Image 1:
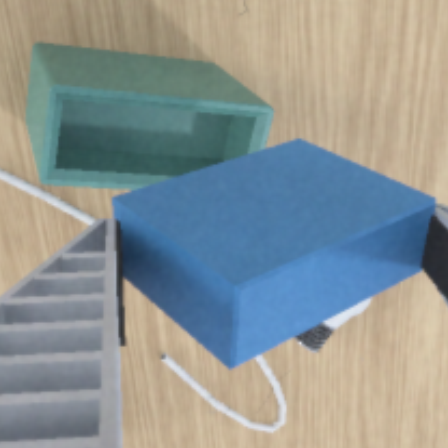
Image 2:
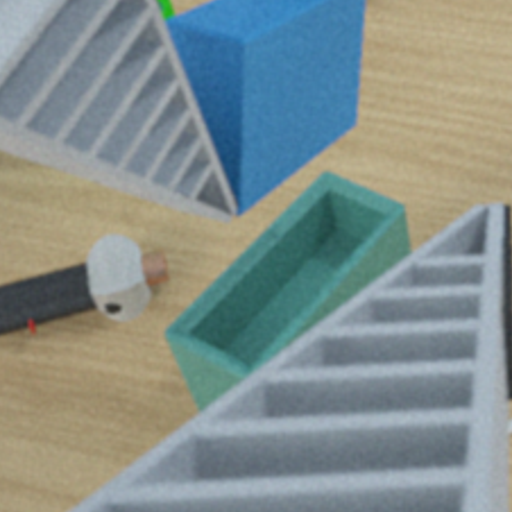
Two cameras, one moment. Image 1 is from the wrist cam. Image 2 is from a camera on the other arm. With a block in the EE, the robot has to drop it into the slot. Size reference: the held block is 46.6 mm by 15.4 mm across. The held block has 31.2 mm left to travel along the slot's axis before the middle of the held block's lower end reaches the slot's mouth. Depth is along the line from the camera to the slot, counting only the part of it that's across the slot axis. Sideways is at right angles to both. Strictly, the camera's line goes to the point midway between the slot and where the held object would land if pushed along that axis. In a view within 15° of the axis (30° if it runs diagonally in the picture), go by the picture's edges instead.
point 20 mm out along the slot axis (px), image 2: [274, 205]
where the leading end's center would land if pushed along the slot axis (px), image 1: [169, 144]
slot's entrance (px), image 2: [290, 265]
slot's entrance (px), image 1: [159, 145]
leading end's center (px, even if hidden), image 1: [210, 198]
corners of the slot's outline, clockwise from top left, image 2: [327, 182], [386, 209], [248, 361], [185, 328]
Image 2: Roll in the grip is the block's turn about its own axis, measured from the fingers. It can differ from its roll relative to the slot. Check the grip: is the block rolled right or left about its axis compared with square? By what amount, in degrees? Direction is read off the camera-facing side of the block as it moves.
left, 1 deg
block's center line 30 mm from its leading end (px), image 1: [322, 266]
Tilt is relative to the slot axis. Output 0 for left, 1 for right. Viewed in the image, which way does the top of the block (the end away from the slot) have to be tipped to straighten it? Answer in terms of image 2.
0
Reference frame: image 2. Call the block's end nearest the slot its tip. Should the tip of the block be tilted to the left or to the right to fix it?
The tip should be tilted to the right.
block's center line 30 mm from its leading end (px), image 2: [274, 18]
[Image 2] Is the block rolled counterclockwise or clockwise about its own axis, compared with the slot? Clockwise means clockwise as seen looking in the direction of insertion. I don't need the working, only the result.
counterclockwise
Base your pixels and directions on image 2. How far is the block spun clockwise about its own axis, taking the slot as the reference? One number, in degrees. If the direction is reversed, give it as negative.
-11
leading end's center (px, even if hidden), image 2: [269, 159]
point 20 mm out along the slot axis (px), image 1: [183, 178]
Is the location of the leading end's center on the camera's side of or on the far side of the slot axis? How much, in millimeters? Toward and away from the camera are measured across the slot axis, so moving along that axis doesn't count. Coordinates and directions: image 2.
far side, 1.9 mm
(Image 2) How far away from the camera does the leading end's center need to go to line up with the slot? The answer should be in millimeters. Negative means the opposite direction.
-1.9
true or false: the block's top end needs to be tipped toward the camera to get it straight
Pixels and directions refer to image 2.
true
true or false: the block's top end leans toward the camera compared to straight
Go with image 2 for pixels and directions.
false
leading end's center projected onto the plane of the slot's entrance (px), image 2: [296, 257]
